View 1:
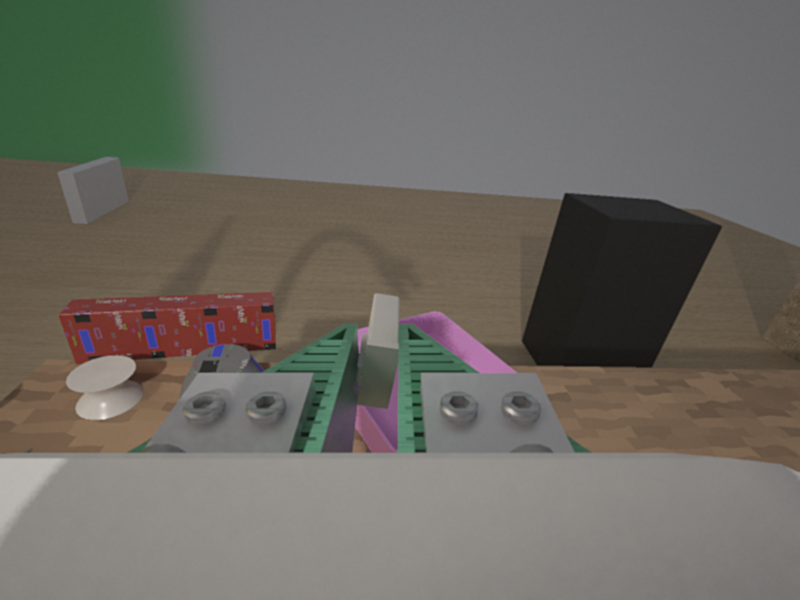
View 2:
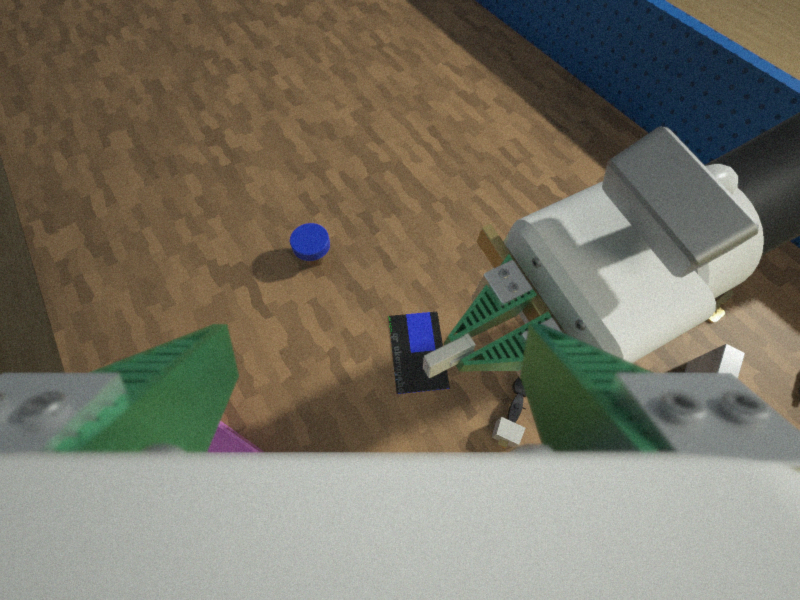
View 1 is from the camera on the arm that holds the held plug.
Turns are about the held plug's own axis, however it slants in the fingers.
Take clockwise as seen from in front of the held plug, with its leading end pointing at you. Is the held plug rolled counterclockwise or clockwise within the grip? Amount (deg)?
counterclockwise, 10°
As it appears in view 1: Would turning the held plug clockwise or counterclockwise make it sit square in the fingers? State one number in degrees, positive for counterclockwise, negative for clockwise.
10
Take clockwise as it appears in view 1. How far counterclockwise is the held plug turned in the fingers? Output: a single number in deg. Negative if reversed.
-10
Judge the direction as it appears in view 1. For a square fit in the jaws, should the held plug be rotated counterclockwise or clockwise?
counterclockwise
